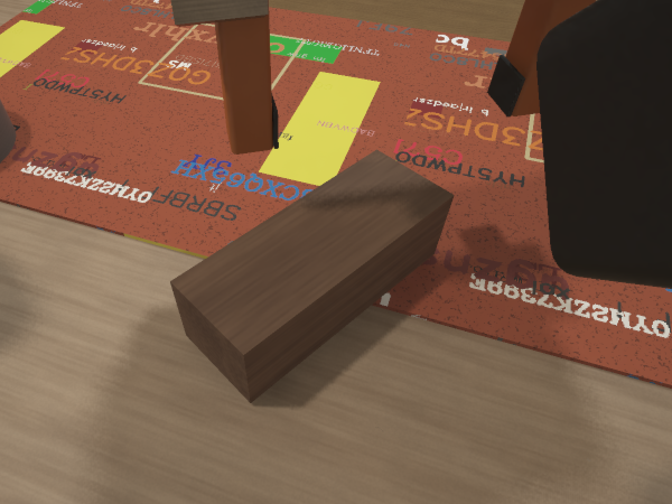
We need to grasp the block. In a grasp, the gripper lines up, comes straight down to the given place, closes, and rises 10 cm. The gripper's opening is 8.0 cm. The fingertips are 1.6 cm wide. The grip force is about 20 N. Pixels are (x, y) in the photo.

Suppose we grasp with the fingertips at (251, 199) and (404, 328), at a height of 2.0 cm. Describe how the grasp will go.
It's held firmly, and lifts cleanly.
